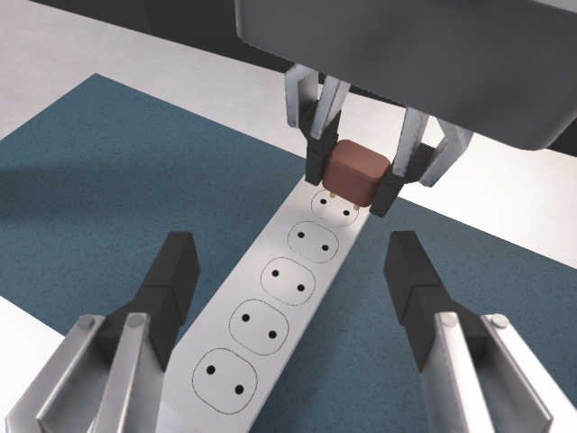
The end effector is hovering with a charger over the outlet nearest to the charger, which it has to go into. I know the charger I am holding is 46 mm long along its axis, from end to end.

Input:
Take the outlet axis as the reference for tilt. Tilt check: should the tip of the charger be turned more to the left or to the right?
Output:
right

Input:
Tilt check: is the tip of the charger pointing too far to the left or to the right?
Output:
left

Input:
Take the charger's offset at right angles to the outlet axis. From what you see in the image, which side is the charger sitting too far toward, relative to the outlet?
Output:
The right

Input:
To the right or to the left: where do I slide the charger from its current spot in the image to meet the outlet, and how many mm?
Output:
To the left, 5.4 mm
